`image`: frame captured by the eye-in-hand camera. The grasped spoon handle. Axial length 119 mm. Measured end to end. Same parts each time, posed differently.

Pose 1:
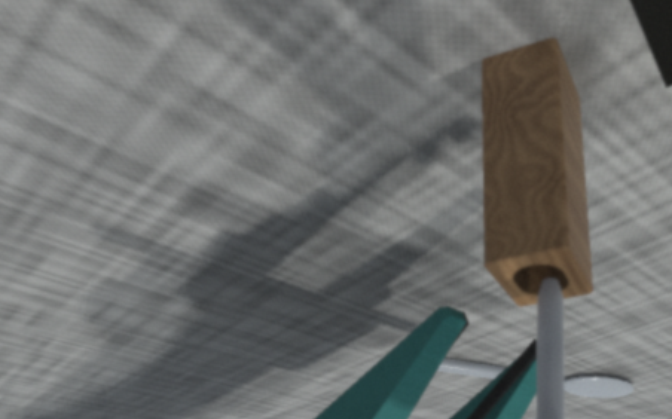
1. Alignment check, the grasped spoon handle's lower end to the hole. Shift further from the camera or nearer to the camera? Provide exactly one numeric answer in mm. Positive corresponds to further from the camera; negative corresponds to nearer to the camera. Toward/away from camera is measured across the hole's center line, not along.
0.5
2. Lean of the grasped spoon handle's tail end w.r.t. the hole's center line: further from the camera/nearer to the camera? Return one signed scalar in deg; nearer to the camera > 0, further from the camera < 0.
0.0
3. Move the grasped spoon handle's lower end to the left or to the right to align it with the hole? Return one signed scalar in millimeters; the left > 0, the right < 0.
1.9
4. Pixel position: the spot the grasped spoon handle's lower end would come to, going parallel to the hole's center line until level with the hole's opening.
(550, 278)

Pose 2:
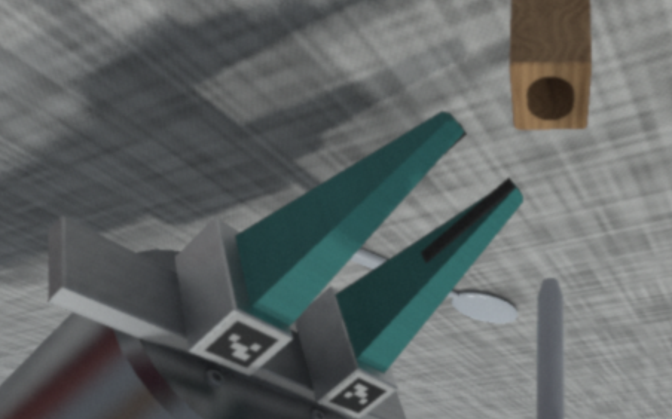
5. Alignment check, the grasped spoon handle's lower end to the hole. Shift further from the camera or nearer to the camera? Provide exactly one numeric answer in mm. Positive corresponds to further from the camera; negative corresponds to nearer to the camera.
0.0
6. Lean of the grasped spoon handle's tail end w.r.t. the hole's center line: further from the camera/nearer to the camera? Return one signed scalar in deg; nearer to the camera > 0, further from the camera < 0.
0.0
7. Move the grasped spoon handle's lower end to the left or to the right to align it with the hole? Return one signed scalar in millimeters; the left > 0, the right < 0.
0.0
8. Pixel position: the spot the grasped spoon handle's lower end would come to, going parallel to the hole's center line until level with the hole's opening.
(550, 99)

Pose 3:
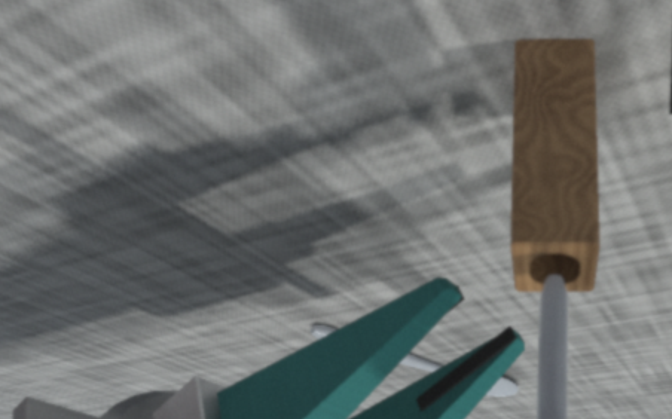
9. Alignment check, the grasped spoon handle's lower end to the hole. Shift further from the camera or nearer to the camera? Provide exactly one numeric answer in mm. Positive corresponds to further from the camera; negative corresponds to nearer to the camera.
3.8
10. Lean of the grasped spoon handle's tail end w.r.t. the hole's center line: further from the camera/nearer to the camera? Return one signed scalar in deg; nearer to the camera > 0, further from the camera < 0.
-2.3
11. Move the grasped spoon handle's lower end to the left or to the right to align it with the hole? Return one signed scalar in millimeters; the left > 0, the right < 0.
-0.2
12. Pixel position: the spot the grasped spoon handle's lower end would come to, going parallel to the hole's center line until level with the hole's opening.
(553, 260)

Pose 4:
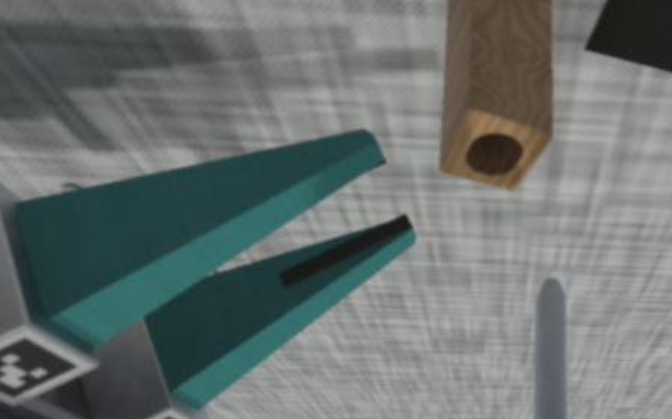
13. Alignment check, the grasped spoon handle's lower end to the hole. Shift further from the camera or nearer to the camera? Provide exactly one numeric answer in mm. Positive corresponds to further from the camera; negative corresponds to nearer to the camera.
-8.6
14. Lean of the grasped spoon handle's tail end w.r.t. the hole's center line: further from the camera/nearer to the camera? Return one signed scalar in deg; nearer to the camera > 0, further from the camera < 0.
0.1
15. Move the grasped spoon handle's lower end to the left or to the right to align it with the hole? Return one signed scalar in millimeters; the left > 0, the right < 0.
11.7
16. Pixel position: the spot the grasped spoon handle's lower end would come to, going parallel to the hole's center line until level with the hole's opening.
(549, 182)
